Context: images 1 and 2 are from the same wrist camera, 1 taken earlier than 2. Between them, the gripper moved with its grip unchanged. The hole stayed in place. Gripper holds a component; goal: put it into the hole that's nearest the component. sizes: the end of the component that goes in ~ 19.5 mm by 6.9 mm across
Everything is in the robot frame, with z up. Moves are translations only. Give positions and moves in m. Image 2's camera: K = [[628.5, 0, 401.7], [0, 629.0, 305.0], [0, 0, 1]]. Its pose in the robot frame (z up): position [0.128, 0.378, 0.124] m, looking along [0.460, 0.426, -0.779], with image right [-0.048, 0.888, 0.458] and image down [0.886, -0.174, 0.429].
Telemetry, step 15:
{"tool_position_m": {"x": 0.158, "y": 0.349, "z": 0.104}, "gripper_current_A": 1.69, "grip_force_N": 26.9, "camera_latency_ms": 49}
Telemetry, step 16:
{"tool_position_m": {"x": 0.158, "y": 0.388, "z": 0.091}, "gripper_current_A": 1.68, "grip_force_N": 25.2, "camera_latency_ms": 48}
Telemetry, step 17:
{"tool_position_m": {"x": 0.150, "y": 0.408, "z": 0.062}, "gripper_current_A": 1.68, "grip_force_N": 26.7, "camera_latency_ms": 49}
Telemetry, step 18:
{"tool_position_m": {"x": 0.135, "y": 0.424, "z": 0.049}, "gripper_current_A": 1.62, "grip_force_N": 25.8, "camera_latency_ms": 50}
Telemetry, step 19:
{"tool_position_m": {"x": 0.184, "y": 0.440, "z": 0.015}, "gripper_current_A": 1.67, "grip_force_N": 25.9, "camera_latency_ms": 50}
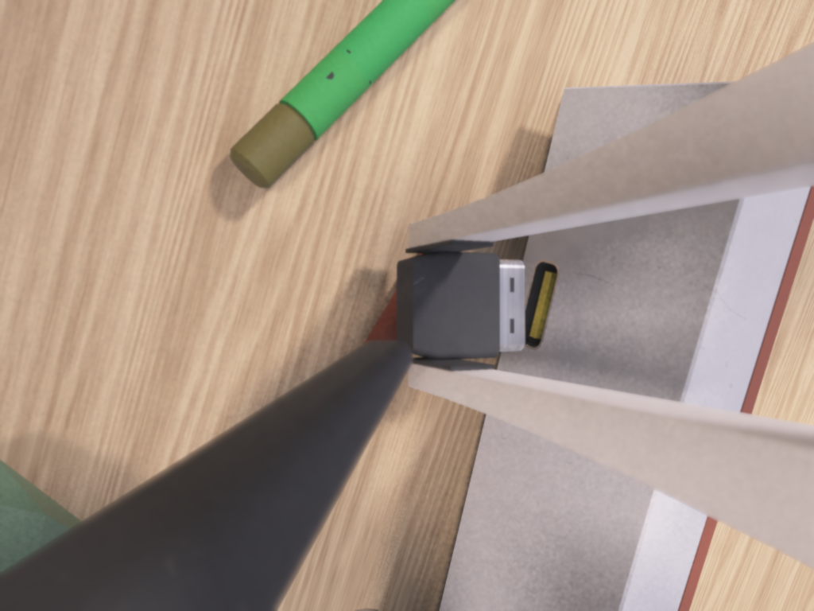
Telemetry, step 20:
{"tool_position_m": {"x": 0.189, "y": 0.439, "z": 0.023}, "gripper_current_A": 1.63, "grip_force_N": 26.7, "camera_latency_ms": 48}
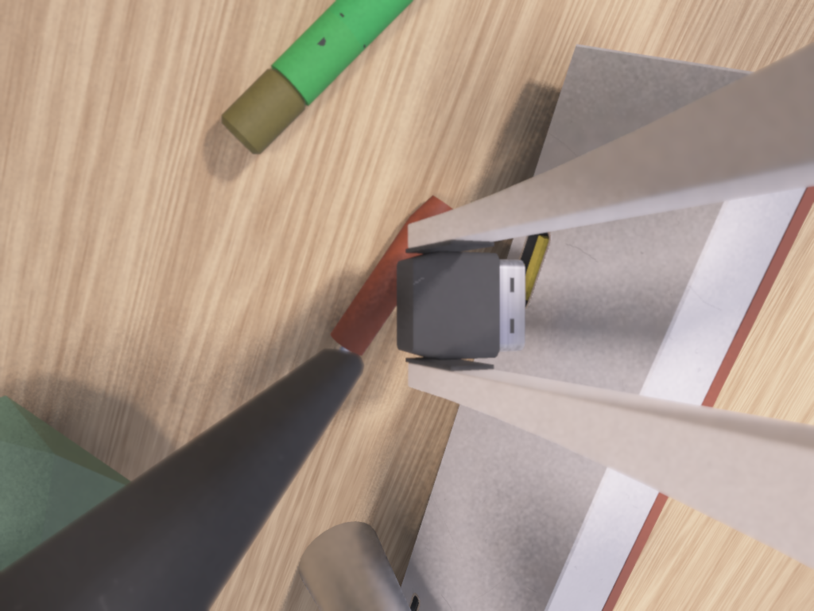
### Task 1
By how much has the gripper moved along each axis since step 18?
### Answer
{"x": 0.054, "y": 0.015, "z": -0.026}

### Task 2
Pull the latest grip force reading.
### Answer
26.7 N
